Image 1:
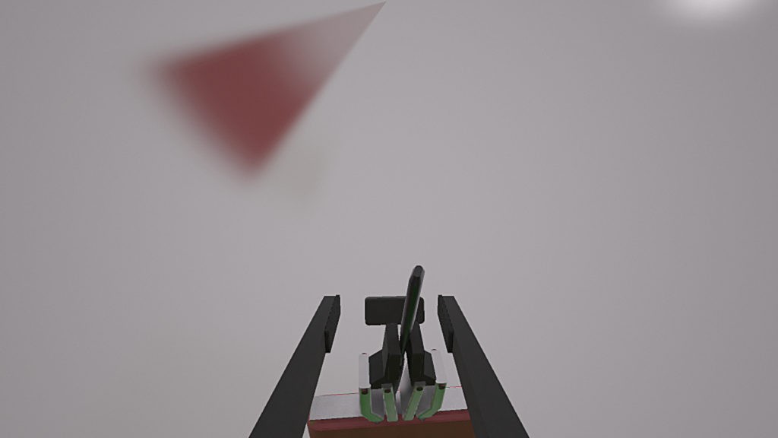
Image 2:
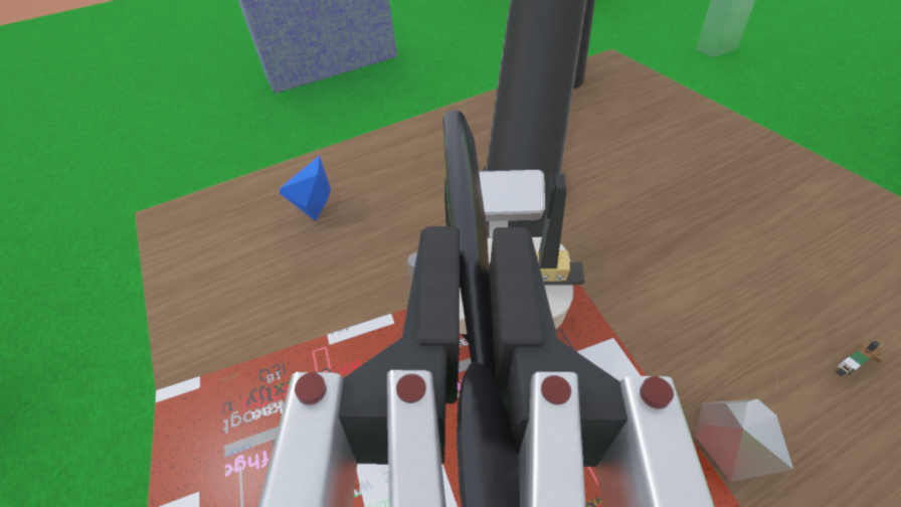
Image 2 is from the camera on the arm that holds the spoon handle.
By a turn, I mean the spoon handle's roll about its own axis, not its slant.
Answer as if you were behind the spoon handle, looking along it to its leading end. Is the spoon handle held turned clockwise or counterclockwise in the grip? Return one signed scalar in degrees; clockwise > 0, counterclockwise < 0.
-23
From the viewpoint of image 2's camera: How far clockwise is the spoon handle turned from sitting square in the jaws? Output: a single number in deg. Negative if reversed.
-23
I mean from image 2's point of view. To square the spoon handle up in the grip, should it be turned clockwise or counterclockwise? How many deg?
Clockwise, 23°
